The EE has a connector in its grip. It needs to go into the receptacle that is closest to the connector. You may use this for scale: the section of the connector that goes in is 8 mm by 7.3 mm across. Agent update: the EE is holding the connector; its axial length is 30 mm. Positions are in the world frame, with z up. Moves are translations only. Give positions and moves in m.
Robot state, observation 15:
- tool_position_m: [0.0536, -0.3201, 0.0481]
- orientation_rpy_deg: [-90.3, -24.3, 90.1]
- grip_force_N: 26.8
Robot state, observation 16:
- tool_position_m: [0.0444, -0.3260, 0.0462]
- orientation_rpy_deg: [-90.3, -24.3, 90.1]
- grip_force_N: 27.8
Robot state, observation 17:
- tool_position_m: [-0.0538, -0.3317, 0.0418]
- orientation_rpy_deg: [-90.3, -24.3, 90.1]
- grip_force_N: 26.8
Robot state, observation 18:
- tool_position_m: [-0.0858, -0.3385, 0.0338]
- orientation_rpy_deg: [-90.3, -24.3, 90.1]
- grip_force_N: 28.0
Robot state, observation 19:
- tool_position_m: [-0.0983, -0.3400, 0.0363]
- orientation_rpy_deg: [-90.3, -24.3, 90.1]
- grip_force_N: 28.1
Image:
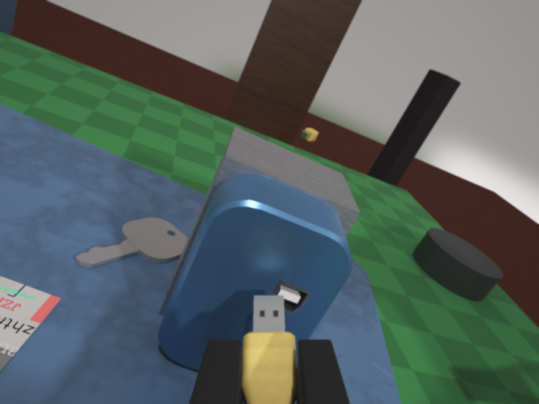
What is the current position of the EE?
[-0.0983, -0.3400, 0.0363]
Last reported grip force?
28.1 N
